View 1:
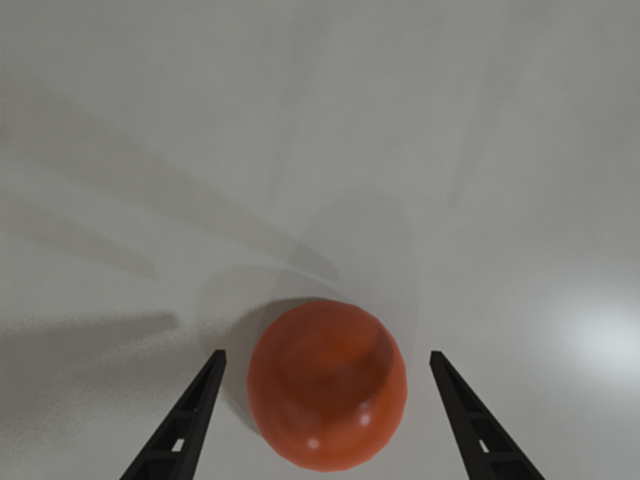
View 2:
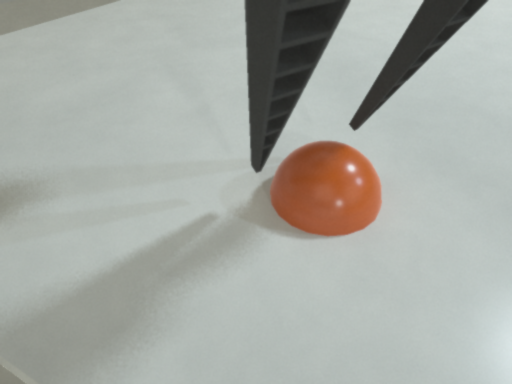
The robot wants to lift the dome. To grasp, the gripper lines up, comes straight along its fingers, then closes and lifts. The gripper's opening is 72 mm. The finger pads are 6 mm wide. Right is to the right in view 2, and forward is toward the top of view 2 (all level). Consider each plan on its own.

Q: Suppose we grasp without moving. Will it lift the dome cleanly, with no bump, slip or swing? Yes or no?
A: No

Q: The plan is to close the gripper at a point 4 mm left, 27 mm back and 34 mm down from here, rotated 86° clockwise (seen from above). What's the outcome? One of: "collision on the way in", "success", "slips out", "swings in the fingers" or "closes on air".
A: collision on the way in

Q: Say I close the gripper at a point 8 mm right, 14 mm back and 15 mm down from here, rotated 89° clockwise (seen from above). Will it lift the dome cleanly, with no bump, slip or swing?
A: Yes

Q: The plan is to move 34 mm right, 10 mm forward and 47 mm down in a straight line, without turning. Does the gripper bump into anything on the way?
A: Yes
